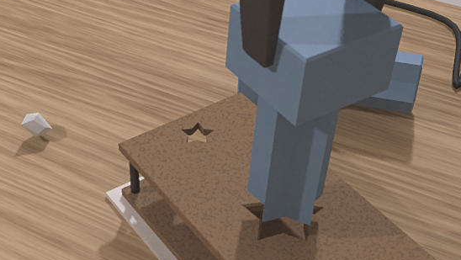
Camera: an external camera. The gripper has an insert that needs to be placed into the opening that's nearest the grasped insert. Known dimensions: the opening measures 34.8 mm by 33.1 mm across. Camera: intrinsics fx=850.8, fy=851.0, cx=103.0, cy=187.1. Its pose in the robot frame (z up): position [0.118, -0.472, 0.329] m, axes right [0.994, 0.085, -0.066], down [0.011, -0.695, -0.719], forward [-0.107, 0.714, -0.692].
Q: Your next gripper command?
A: It's lined up and straight, so push it straight in.

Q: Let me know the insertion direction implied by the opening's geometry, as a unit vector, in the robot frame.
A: [0.00, 0.00, -1.00]

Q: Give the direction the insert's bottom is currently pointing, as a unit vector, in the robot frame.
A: [-0.04, -0.02, -1.00]

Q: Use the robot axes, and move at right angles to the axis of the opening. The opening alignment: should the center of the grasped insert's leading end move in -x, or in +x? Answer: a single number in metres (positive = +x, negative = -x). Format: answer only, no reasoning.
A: 0.000

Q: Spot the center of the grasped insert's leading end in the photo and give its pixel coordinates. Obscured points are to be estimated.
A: (284, 203)

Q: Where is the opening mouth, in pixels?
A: (282, 215)

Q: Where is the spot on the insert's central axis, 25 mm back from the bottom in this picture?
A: (291, 162)

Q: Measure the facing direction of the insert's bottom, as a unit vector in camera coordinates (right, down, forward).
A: [0.03, 0.74, 0.68]

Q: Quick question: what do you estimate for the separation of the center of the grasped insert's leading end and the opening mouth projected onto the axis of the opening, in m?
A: 0.008

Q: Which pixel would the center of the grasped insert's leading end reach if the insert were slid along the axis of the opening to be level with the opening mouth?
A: (283, 215)
